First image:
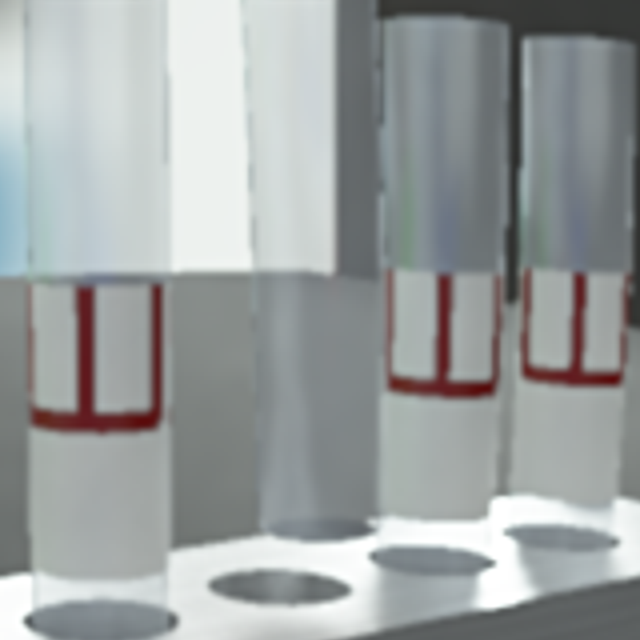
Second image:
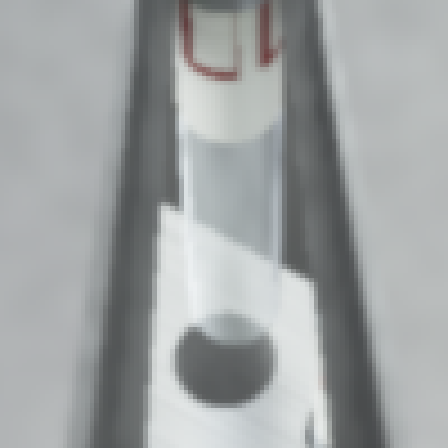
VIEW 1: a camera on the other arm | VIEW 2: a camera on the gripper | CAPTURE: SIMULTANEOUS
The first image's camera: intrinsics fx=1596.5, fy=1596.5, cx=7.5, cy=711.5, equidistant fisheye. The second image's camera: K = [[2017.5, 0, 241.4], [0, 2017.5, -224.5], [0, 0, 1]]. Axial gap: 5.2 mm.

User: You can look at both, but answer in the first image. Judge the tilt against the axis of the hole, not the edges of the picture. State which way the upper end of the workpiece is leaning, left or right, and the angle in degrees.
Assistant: Left, 2 degrees

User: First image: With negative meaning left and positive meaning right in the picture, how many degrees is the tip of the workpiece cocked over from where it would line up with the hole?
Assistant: 2°

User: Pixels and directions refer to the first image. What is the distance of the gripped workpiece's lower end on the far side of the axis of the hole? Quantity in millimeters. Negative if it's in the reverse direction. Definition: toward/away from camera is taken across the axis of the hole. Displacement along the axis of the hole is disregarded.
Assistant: -2

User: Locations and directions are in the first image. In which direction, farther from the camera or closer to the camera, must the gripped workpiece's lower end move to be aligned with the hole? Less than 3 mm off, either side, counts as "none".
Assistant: none
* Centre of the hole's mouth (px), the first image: (280, 586)
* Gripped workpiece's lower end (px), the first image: (321, 530)
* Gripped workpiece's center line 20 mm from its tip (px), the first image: (318, 269)
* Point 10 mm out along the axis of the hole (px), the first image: (284, 462)
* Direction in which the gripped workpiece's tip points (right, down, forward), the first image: [0.05, 0.94, 0.33]
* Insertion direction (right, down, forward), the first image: [0.02, 0.94, 0.33]
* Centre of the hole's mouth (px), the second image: (224, 359)
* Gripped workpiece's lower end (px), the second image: (234, 306)
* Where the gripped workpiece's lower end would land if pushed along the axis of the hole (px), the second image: (236, 330)
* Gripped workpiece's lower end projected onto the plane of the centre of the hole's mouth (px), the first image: (319, 595)

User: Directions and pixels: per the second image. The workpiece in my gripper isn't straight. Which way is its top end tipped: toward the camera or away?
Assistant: Toward the camera.

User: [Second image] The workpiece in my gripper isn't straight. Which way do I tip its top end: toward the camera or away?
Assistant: Away from the camera.
